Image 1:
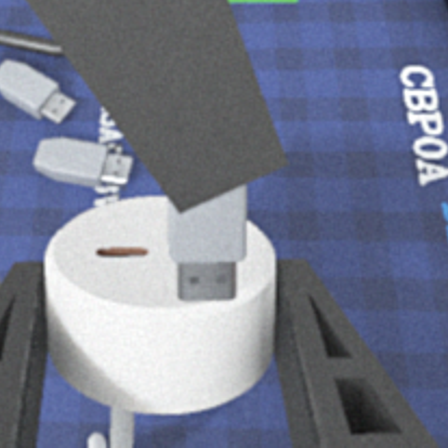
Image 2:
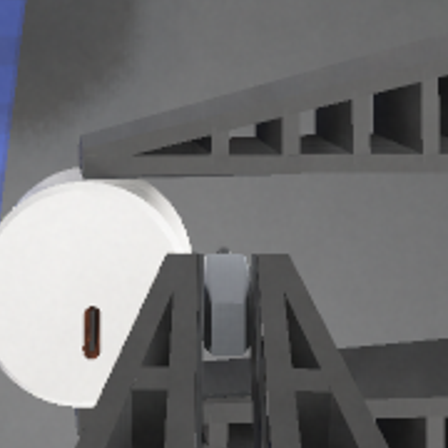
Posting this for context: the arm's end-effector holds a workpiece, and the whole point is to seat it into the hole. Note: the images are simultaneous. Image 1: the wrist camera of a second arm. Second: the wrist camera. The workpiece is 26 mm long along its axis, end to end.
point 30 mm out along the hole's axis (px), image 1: [119, 76]
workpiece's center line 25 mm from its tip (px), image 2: [227, 326]
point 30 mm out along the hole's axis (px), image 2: [67, 408]
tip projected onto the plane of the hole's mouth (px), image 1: [206, 337]
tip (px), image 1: [207, 297]
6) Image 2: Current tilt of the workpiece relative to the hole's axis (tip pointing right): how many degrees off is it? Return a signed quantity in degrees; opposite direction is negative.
0
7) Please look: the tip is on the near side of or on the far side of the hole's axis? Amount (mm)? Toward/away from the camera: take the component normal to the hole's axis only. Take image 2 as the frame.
near side, 15 mm
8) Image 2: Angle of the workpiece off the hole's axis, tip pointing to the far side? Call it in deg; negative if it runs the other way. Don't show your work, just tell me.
-1
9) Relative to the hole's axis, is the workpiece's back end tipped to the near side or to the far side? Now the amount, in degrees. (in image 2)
far side, 1°
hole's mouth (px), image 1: [122, 252]
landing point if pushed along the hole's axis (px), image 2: [223, 262]
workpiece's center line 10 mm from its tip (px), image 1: [206, 229]
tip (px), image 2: [223, 272]
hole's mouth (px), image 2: [92, 333]
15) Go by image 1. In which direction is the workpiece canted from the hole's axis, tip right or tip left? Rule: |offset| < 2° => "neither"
neither
